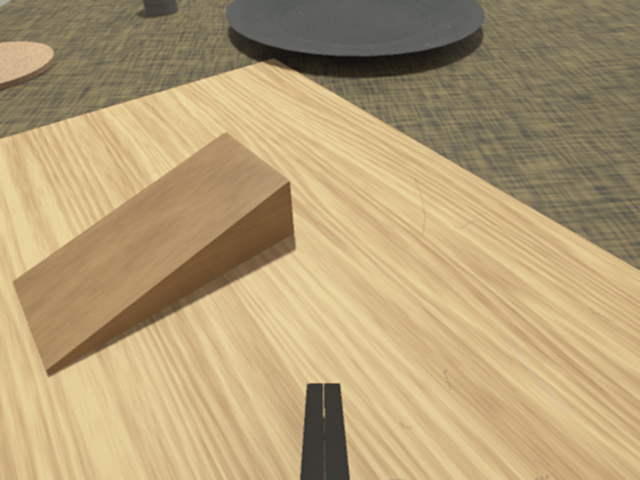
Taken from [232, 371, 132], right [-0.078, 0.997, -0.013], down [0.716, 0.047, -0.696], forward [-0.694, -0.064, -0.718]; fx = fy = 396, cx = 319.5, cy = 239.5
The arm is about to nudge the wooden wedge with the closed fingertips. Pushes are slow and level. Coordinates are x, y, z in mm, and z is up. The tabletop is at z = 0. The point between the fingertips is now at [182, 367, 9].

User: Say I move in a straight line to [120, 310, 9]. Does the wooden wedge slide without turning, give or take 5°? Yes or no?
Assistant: Yes
